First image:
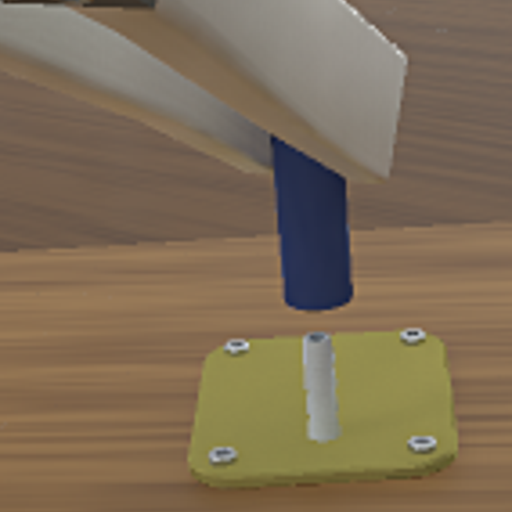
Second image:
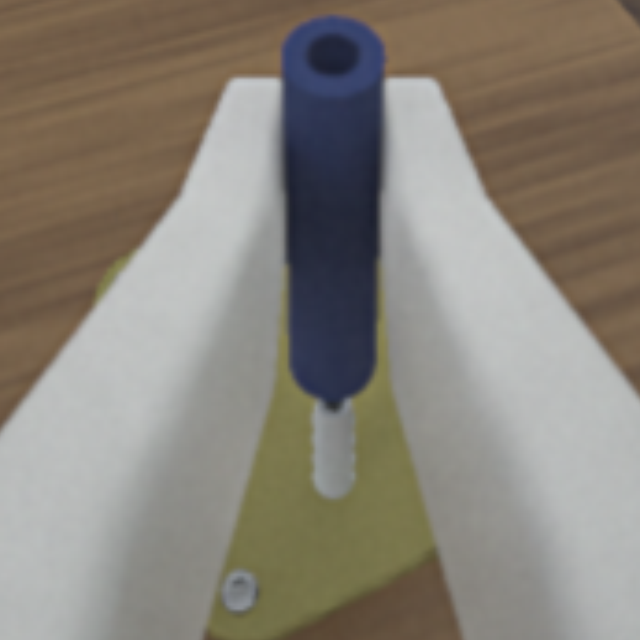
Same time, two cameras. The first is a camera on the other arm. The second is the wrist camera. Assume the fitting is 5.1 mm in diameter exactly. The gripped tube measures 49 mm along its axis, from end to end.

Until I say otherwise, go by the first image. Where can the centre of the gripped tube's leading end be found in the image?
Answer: (318, 299)
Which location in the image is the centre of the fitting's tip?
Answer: (317, 337)
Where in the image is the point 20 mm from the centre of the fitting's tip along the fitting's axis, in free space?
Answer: (306, 208)
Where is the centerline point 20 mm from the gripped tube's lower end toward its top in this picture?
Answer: (309, 169)
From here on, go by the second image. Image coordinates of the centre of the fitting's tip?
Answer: (333, 401)
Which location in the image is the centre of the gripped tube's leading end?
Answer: (332, 359)
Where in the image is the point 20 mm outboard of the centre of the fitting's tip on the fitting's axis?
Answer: (334, 295)
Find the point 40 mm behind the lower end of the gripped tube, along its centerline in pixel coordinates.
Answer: (333, 121)
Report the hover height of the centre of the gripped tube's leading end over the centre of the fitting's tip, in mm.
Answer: 5.3 mm
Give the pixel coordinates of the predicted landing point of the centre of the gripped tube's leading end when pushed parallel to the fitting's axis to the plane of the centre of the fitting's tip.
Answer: (332, 386)
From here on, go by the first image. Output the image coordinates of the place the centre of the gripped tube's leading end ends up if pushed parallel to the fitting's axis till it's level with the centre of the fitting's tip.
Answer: (321, 332)
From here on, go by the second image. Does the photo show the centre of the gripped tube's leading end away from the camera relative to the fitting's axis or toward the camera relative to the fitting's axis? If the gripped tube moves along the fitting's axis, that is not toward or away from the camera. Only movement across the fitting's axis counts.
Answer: Away
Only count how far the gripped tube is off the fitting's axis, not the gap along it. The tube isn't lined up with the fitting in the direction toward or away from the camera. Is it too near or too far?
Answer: Too far
